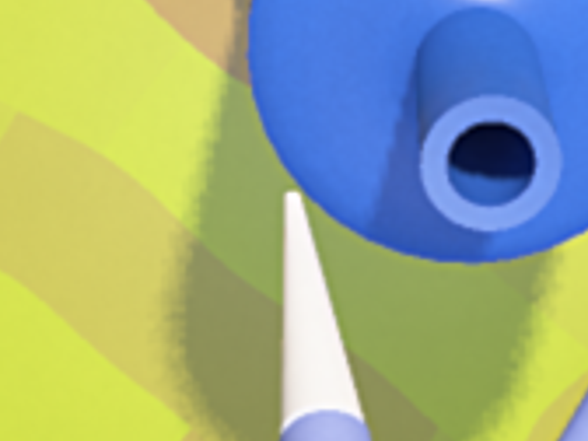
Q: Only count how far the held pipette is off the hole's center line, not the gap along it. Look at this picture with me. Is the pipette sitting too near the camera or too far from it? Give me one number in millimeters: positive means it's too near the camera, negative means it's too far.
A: +4.4 mm
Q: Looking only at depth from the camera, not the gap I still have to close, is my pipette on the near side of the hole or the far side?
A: It's on the near side.
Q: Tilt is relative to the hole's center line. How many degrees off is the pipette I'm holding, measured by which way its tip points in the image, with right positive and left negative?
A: -5°
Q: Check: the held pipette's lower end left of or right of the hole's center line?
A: left
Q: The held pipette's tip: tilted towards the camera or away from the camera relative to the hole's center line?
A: towards
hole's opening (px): (491, 164)
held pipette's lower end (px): (292, 197)
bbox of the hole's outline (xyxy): [445, 120, 536, 207]
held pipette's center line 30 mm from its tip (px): (322, 428)
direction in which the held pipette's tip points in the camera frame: [-0.10, -0.75, 0.65]
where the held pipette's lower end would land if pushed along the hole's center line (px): (296, 131)
